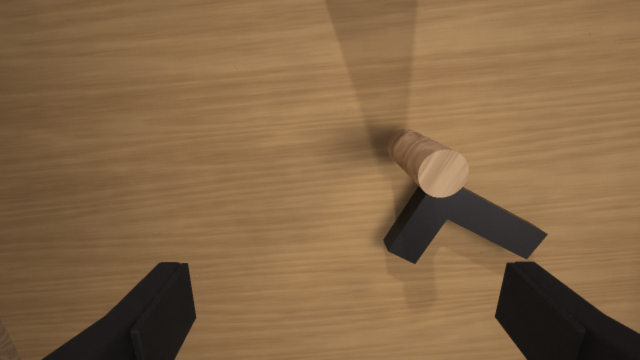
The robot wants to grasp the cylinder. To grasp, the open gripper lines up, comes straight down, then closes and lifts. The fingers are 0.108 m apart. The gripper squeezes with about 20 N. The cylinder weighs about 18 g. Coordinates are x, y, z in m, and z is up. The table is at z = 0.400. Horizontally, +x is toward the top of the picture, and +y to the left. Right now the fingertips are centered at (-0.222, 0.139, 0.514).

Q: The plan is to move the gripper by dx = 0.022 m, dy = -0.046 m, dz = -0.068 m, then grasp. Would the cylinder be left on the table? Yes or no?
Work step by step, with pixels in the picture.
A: Open fingertips: (321, 173) and (519, 173)
Their height above the table: 0.046 m
Way in: clear.
The fingers overlap it by 0.020 m from their tips.
Width at the pads: 0.024 m
Once gripped, the pads press on it head-on.
Weight: about 18 g
Center of mass: (420, 157), 0.004 m horizontally from the middle of where it's gripped
The pads can hold that.
Answer: No

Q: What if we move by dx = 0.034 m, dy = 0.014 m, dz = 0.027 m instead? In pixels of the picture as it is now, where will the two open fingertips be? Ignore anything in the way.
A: (64, 246) and (533, 245)
